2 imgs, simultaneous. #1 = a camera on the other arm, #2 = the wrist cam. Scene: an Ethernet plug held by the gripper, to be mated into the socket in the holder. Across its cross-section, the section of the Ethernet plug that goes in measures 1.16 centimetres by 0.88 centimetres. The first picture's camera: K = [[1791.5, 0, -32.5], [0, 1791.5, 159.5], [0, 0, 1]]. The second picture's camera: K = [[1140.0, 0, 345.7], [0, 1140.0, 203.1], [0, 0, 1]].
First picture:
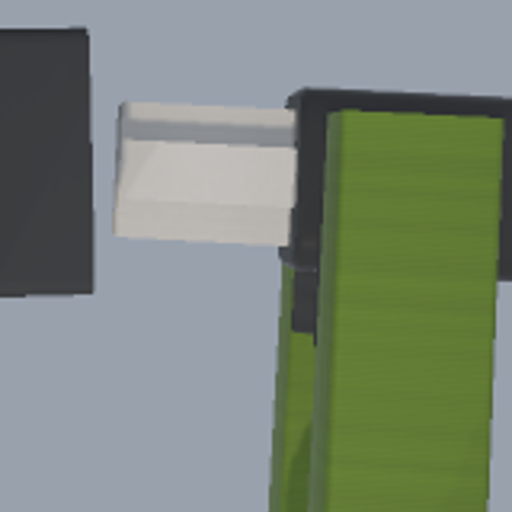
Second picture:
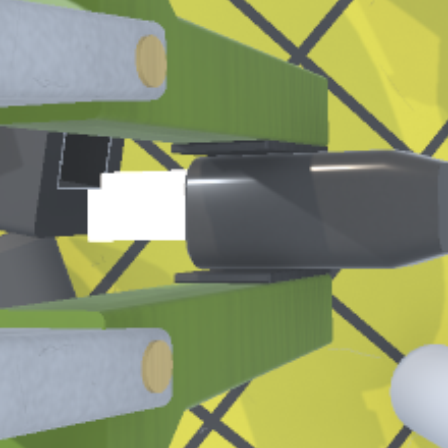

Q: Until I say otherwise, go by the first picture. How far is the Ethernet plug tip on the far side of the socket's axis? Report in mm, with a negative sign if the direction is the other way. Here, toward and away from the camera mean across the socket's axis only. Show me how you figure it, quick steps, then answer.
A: The first picture: leading end at (115,169), socket at (68,161)
The second picture: leading end at (111,214), socket at (85,161)
Let g be the gap along the axis, d the offset away from the first picture's camera, and s the offset downward in the first picture
s ≈ 0.7 mm
In the first picture it looks 4.1 mm out along the axis: 0.98 g - 0.18 d = 4.1
In the second picture it looks 6.5 mm across the axis (down is positive): 1.0 d + 0.05 s = 6.5
Solving: g = 5.4 mm, d = 6.5 mm
Final answer: 6.5

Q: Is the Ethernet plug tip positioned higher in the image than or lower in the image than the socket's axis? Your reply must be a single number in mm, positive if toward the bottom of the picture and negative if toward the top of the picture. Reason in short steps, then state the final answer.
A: Leading end at (115,169), socket at (68,161)
Gap along the axis ≈ 5.3 mm
Pushed straight in, it lands at (55,170)
Its miss has a component of 8.6 px toward the bottom of the picture
Scale that way ≈ 11.75 px/mm
Offset = 8.6 / 11.75 = 0.7 mm
Final answer: 0.7

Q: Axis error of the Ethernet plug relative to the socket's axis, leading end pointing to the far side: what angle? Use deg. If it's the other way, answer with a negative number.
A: 10

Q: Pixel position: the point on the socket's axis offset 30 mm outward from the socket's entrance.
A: (414,153)

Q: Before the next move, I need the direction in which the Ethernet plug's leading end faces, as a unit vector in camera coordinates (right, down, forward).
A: [-1.00, -0.05, 0.06]

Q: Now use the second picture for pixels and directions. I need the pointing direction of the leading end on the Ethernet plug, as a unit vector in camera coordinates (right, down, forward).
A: [-0.94, 0.02, 0.35]

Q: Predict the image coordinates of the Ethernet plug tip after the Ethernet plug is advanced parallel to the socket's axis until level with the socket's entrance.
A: (75,208)

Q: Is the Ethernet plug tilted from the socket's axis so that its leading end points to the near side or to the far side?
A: Far side

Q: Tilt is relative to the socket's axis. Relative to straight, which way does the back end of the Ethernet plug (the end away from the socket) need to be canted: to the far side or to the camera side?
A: Far side

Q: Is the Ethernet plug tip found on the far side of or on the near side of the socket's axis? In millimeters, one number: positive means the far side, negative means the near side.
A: -0.2

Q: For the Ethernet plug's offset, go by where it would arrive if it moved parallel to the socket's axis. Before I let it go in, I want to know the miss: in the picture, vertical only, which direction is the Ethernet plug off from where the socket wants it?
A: Down

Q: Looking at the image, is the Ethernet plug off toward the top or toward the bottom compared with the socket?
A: It's off toward the bottom of the image.
